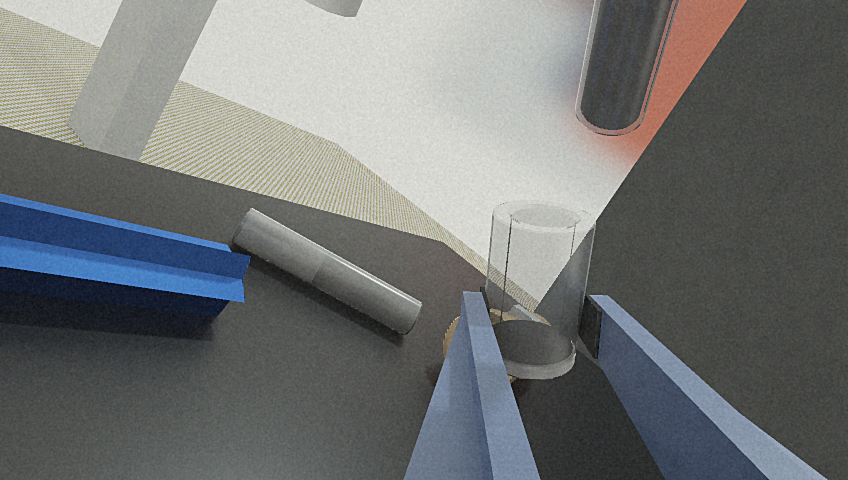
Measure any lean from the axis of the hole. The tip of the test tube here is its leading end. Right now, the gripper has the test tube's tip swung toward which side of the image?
Left
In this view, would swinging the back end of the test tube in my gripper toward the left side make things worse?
No
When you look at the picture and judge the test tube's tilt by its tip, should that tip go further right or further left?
The tip should go further right.
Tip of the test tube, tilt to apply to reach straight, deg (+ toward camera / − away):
30.1°
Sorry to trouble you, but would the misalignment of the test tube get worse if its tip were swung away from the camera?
Yes
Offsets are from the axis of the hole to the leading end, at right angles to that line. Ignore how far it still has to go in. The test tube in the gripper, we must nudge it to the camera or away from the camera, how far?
Away from the camera, 2 mm.
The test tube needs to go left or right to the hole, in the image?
Left
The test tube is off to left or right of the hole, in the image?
Right
